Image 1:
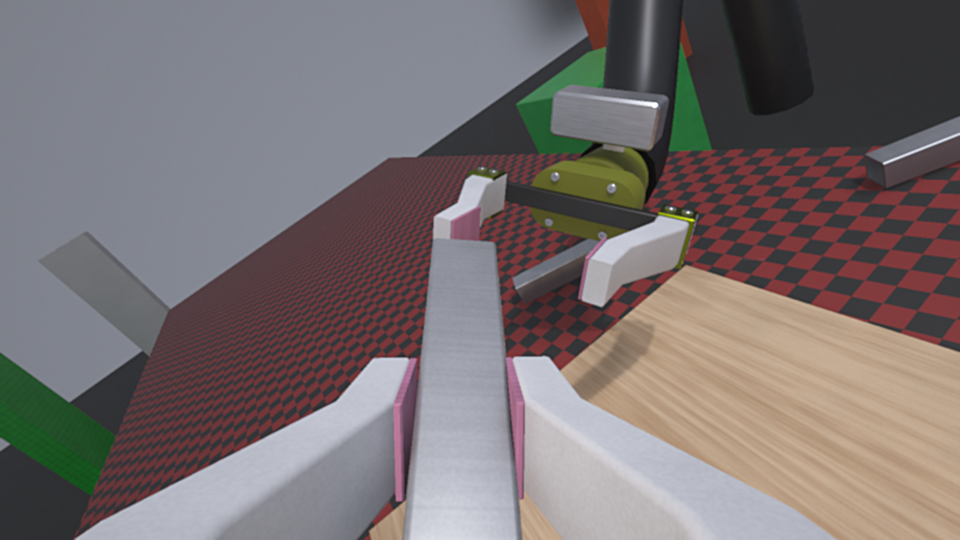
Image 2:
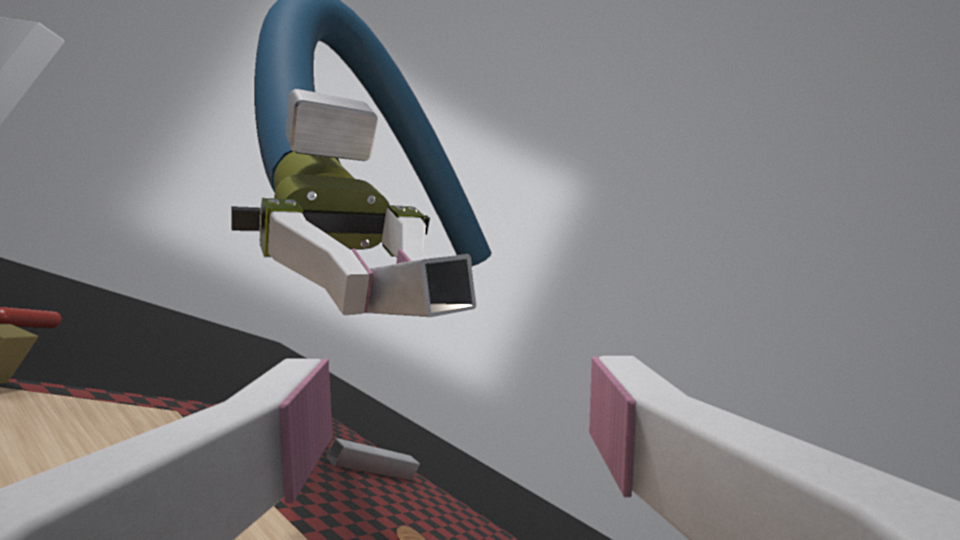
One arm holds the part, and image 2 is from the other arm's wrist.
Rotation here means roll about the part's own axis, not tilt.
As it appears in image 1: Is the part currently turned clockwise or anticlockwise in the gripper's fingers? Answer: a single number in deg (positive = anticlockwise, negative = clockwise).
-5
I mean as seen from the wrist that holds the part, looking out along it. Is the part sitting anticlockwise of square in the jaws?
No
